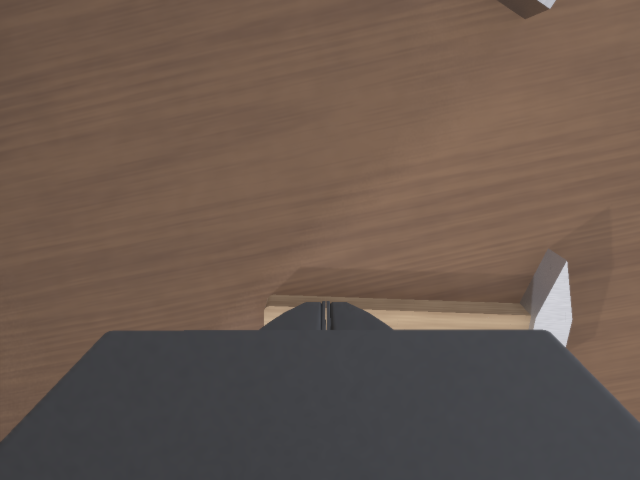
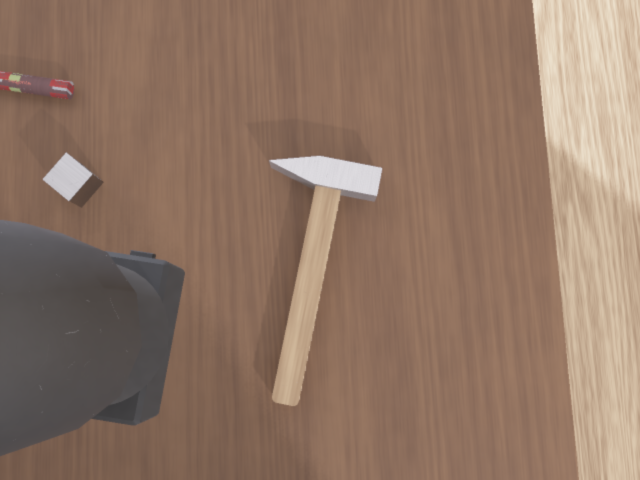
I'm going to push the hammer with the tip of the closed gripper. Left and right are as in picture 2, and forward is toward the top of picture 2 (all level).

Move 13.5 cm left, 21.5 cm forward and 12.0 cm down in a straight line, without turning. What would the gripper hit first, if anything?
Nothing
